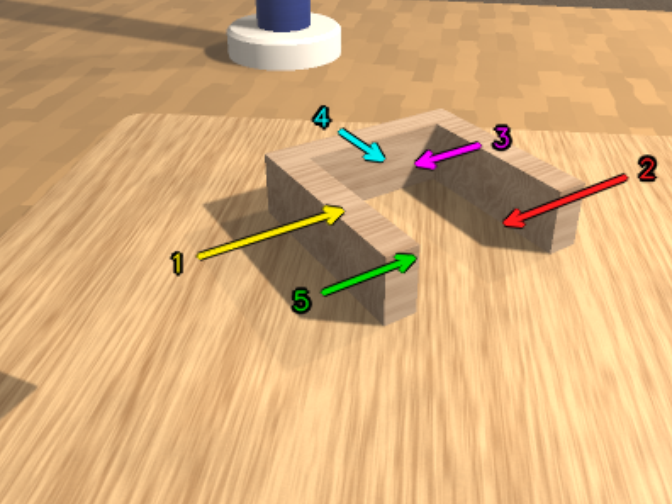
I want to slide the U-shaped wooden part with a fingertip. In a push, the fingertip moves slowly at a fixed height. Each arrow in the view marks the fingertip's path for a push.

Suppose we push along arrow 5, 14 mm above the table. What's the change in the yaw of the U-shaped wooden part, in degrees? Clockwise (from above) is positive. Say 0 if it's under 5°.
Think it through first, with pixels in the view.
The push goes from [324, 292] to [412, 258].
In the view, it goes mostly right.
The center of mass is at [403, 188].
The push's line passes below the center of mass.
Pushing right, below the center of mass, turns it counterclockwise.
Answer: -19
